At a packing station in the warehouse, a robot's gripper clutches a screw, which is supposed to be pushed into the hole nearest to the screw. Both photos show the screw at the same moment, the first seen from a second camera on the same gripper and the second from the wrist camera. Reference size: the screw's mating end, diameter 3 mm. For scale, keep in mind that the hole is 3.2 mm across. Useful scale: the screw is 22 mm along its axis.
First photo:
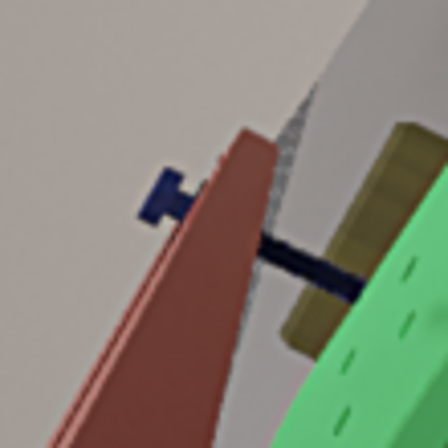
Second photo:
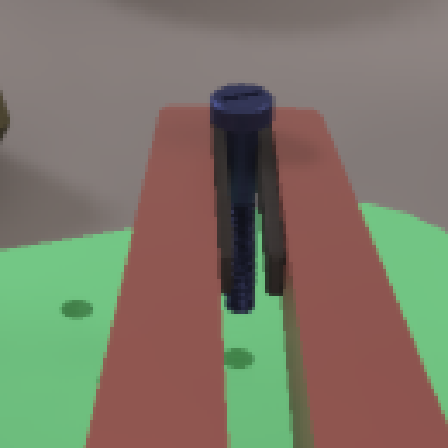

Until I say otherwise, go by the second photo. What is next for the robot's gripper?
Tilt the screw's tail end 2° right, pivoting on its tip. Shift the screw 1 mm to the near side. Then push it straight in.
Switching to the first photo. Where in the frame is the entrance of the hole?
[407, 324]
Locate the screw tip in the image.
[361, 293]
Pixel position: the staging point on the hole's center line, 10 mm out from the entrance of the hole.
[317, 279]
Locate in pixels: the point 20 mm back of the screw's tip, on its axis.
[172, 202]
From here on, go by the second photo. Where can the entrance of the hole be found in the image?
[237, 358]
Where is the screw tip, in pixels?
[240, 306]
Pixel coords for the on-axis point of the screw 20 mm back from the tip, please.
[241, 119]
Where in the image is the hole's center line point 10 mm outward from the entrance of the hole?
[242, 271]
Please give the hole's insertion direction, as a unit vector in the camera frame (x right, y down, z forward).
[-0.01, 0.88, 0.47]
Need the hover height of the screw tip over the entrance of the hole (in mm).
5 mm
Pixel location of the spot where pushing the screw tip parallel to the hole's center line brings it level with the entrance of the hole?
[237, 352]
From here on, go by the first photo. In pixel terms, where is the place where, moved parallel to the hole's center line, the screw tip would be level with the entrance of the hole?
[409, 317]
